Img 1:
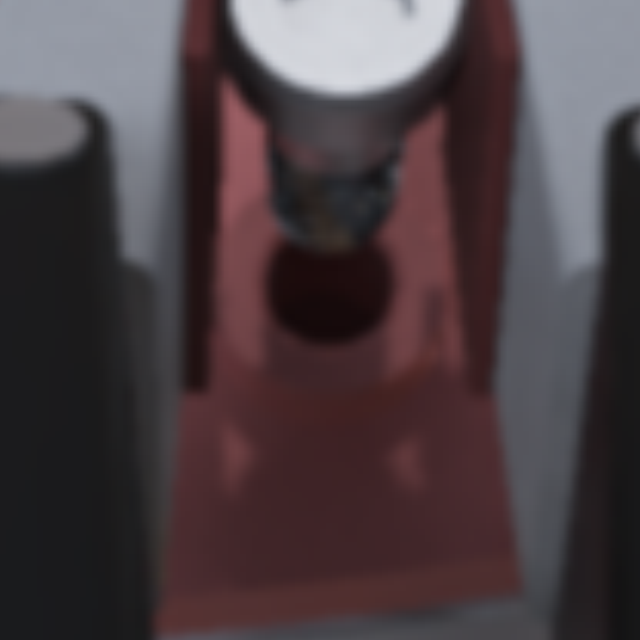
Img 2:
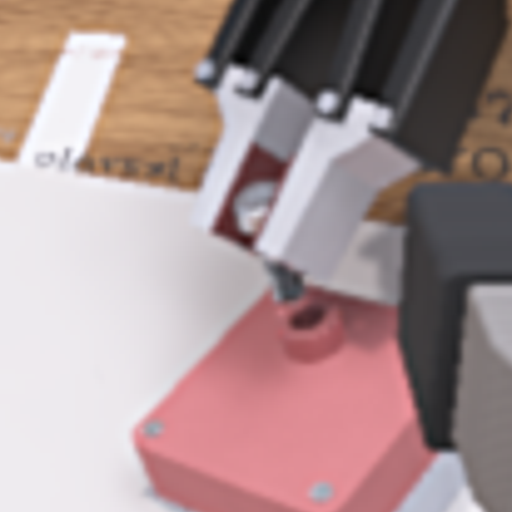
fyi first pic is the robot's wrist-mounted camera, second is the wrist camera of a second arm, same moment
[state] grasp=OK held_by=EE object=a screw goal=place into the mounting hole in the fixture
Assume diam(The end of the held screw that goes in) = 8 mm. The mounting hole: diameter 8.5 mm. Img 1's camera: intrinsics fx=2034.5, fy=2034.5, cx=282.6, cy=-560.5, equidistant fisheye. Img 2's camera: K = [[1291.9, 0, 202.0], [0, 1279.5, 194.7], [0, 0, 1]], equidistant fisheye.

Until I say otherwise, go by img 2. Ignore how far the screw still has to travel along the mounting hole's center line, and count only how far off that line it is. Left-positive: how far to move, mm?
-2.2 mm

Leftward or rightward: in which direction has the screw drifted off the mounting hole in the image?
Leftward

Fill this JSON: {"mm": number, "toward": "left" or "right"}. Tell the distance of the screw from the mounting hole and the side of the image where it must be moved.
{"mm": 2.2, "toward": "right"}

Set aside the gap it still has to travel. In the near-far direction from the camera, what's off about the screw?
It's too near the camera.

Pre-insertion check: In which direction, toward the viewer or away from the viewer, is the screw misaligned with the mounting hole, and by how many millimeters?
Toward the viewer, 1.8 mm
